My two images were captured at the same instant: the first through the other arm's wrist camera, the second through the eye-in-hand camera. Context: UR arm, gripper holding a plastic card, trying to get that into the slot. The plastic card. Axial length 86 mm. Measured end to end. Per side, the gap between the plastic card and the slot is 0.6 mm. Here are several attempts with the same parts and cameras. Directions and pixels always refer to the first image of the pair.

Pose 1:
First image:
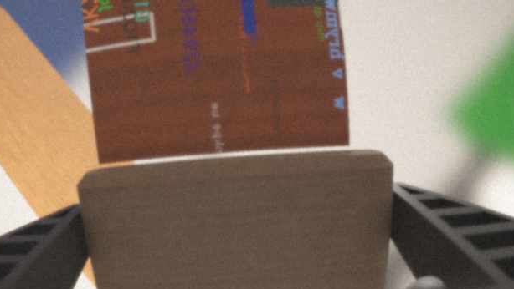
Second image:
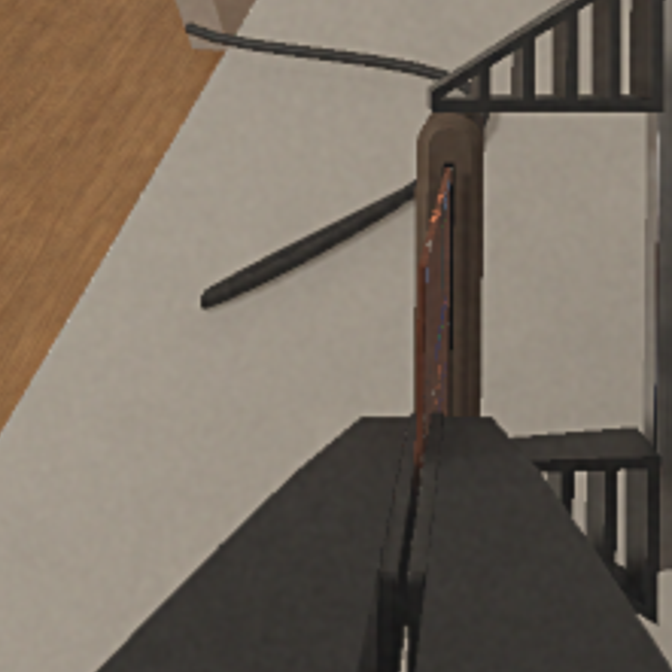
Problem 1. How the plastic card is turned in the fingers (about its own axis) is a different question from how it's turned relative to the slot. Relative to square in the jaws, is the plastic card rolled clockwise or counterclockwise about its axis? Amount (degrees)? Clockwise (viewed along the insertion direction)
0 degrees
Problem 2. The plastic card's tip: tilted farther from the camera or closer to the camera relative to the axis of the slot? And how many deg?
0 degrees
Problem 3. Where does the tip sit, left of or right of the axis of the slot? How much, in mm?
0.0 mm
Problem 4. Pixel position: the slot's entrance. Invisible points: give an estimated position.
(223, 159)
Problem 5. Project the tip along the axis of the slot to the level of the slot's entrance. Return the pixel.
(223, 159)
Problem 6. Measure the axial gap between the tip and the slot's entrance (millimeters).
1.3

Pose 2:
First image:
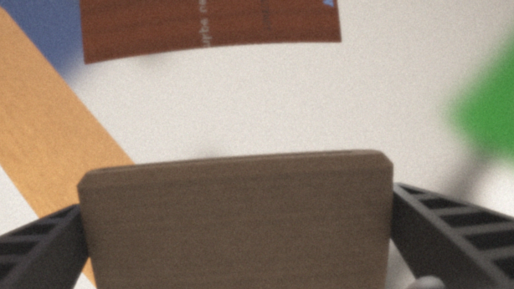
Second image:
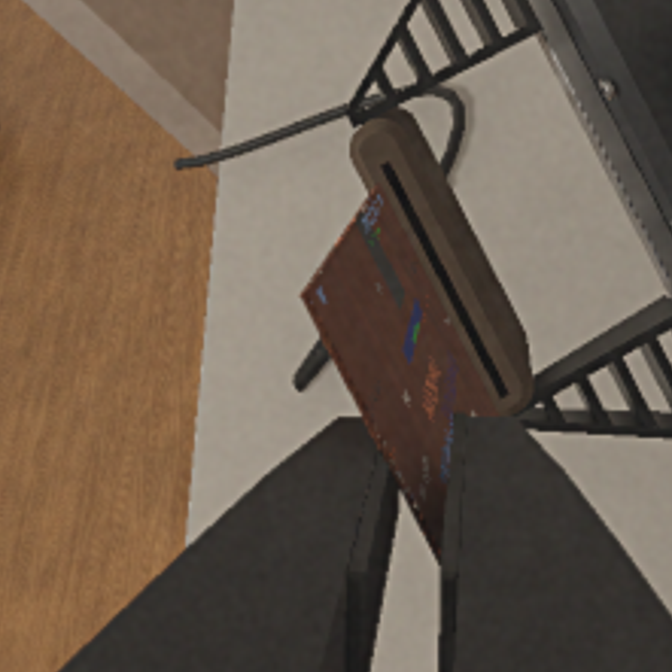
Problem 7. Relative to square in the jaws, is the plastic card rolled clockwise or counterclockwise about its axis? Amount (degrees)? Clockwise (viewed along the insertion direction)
28 degrees counterclockwise
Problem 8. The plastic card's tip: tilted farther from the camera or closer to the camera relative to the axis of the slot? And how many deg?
0 degrees
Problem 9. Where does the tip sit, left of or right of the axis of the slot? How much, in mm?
0.5 mm left
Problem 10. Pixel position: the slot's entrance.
(223, 159)
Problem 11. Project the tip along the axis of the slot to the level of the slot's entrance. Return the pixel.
(221, 159)
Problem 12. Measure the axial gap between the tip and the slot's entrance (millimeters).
23.3

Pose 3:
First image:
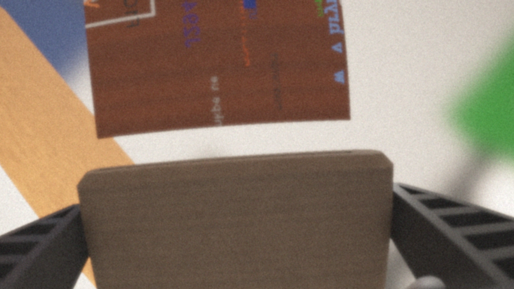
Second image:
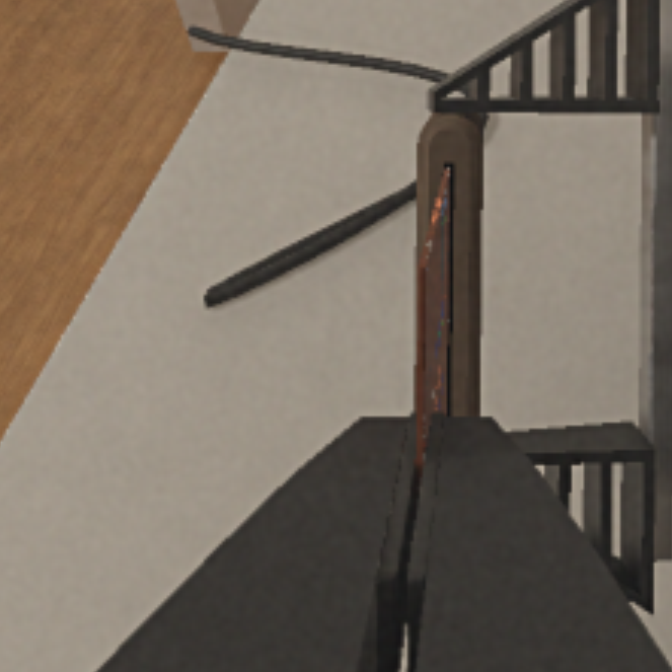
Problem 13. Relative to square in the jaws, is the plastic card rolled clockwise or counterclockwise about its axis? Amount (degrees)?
0 degrees
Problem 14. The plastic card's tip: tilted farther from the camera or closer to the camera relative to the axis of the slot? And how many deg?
0 degrees
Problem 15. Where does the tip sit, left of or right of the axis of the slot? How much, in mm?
0.4 mm right
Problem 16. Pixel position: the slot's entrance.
(223, 159)
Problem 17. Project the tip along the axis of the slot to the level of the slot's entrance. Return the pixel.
(225, 159)
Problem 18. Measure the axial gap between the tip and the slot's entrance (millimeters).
6.8

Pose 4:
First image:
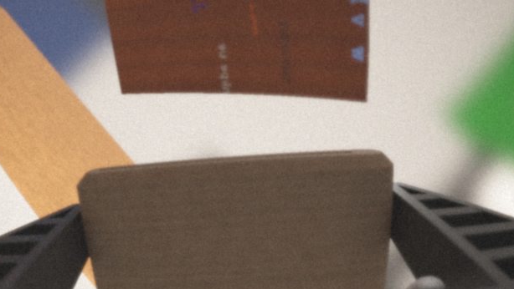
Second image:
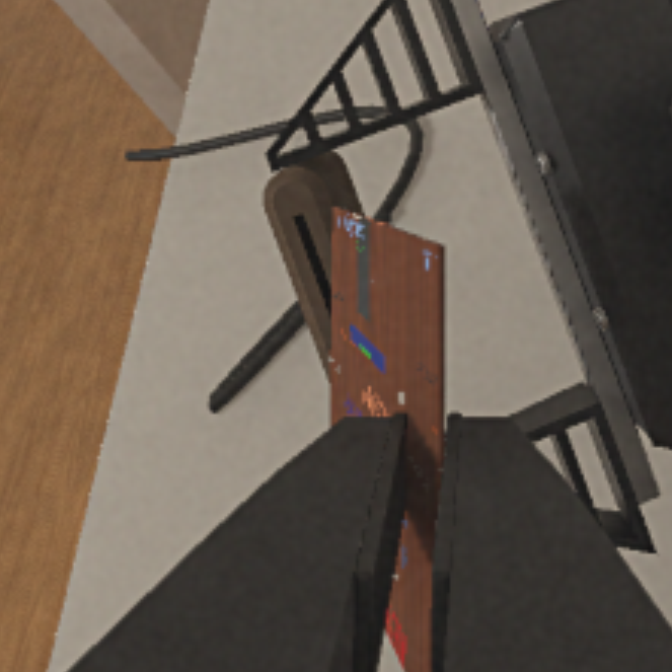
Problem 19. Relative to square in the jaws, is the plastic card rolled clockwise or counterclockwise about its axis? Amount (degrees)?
1 degree counterclockwise
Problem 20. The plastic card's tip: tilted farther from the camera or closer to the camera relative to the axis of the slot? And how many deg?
17 degrees farther
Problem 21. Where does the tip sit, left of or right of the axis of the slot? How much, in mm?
2.6 mm right
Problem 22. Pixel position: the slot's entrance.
(223, 159)
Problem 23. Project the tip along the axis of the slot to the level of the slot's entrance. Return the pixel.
(236, 158)
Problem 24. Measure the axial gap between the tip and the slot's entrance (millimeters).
13.4
